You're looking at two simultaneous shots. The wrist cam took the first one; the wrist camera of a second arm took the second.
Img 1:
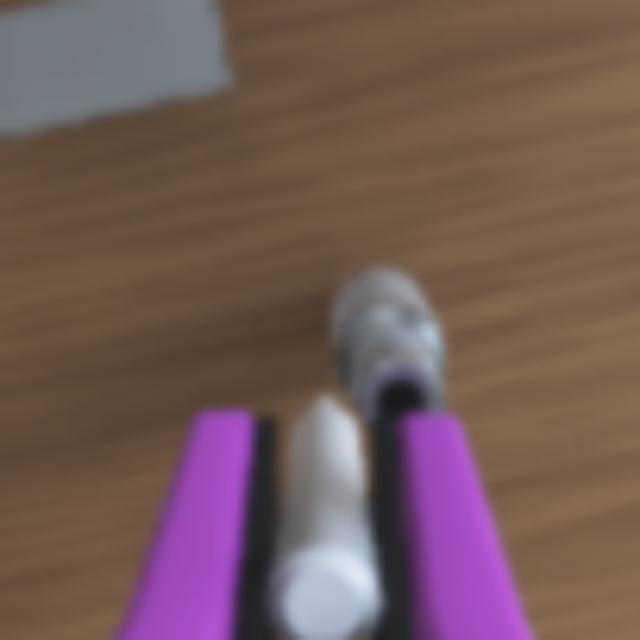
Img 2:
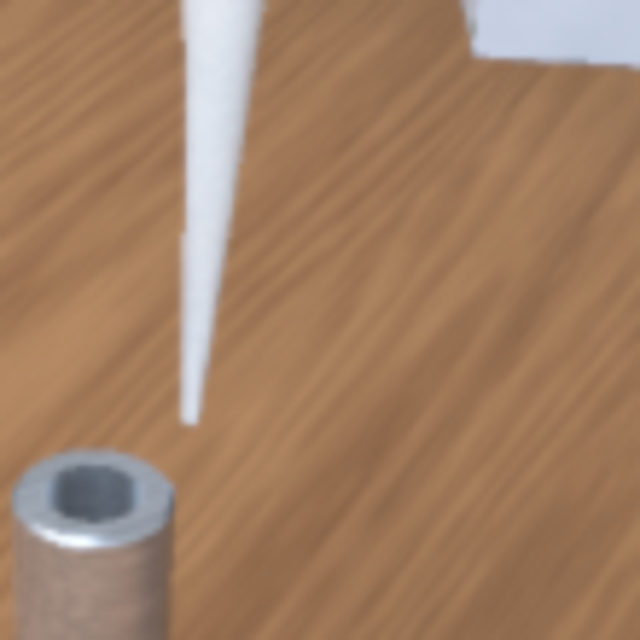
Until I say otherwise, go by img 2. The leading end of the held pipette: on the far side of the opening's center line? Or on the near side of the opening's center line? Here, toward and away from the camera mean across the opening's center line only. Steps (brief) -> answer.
Leading end at (190, 418), opening at (93, 493)
Gap along the axis ≈ 1.7 mm
Pushed straight in, it lands at (190, 438)
Its miss has a component of 58.0 px to the far side
Scale that way ≈ 8.35 px/mm
Offset = 58.0 / 8.35 = 6.9 mm
Final answer: far side

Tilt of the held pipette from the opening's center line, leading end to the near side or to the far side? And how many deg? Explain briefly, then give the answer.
If it were straight, the held pipette would be seen about 56° from end-on
It's seen about 54° from end-on
Its tail end leans 56 - 54 = 2° to the near side, so its leading end points to the far side
Final answer: far side, 2 degrees

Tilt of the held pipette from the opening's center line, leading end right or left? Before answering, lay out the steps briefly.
Leading end at (190, 418)
20 mm back along its center line: (211, 172)
If it were straight, that would be at (197, 165)
The difference has a component of 13.5 px right
At about 15.44 px/mm, that's 13.5 / 15.44 = 0.9 mm
Its tail end leans asin(0.9 / 20) = 3° that way, so its leading end points left
Final answer: left
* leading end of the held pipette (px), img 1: (325, 398)
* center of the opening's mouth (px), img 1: (400, 403)
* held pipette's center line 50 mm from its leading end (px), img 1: (324, 452)
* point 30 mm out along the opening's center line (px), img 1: (412, 448)
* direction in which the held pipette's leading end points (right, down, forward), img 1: [0.02, -0.15, 0.99]
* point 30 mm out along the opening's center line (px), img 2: (93, 97)
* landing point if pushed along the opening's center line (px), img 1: (325, 396)

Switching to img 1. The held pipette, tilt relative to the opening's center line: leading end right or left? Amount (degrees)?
0 degrees

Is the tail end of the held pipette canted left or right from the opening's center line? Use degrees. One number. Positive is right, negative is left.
0
